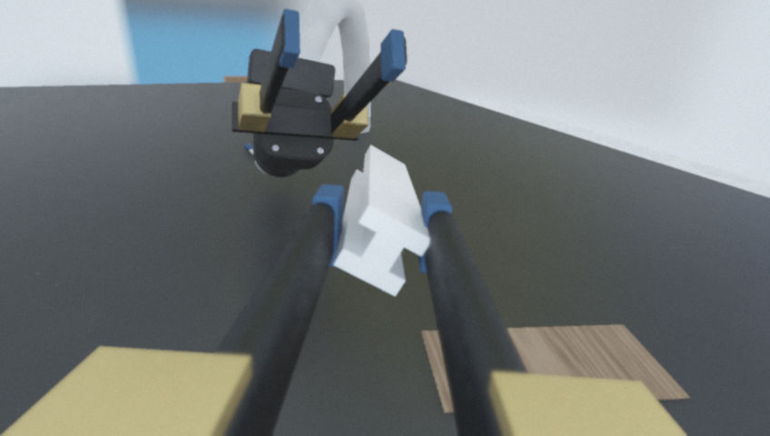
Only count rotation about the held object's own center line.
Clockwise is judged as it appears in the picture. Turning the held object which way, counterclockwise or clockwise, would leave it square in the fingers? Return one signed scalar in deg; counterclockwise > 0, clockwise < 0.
+26
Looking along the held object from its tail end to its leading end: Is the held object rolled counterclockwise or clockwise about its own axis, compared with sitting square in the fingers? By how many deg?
clockwise, 26°
